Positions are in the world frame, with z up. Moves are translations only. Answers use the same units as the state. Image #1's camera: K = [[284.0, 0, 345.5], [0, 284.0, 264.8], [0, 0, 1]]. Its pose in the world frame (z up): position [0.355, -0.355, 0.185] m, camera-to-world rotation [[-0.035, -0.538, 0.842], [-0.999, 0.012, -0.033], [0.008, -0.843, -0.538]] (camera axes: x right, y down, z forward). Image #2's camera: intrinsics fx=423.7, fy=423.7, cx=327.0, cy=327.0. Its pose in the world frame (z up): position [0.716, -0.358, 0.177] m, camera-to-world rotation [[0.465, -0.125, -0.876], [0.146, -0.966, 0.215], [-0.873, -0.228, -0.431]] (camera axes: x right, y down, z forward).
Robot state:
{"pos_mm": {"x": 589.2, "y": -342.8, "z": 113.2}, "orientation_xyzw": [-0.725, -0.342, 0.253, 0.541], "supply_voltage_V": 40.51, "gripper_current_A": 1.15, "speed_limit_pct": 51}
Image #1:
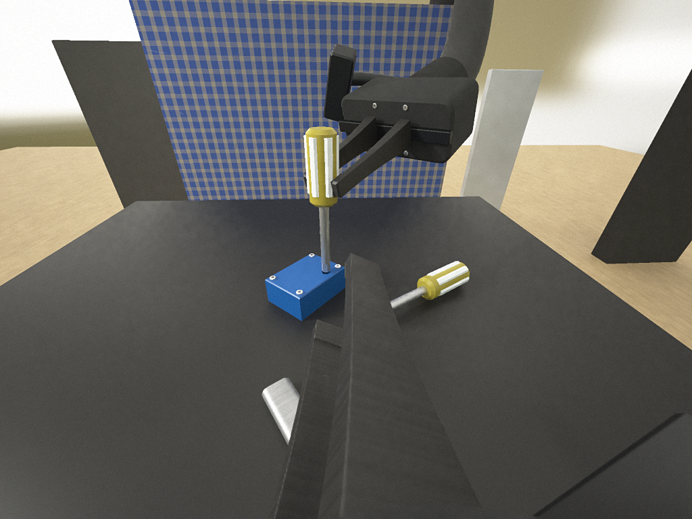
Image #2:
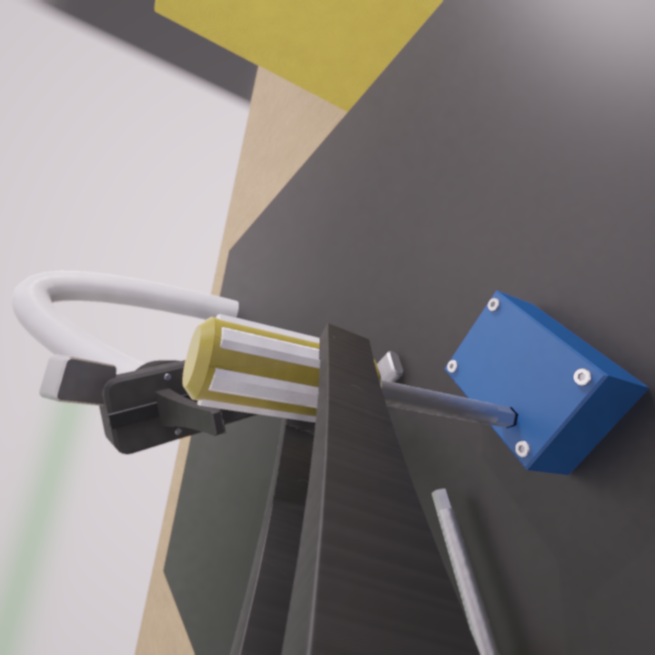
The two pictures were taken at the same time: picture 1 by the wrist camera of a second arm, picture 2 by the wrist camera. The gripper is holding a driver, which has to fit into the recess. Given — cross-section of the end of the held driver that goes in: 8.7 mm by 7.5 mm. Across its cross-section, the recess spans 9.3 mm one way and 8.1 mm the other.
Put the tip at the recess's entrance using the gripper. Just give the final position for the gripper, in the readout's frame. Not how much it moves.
{"x": 589.0, "y": -342.7, "z": 111.8}
